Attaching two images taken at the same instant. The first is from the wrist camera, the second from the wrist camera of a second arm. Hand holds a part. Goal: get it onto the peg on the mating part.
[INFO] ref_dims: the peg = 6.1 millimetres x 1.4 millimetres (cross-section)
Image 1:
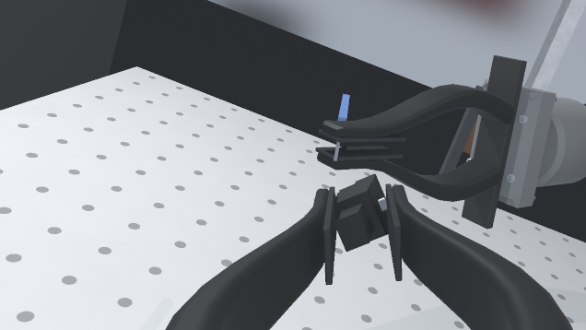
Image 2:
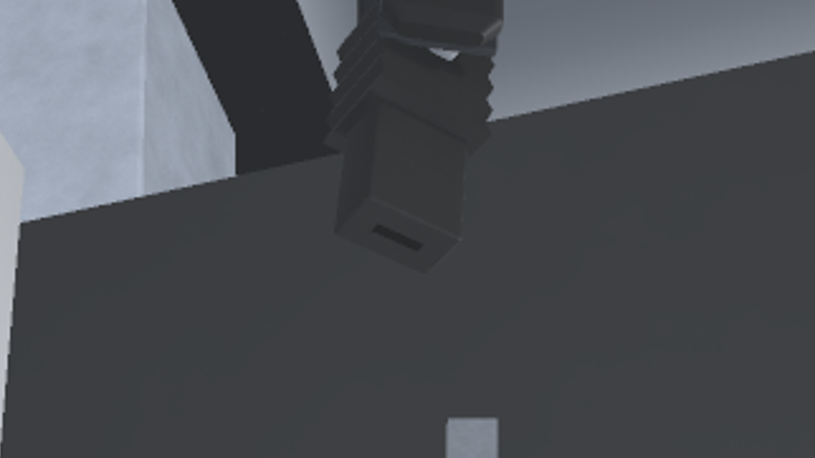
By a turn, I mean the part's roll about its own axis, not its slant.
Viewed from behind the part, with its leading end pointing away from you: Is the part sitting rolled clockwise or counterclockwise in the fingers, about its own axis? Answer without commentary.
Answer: counterclockwise

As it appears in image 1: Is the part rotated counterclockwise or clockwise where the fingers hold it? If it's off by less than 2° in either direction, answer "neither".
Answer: counterclockwise
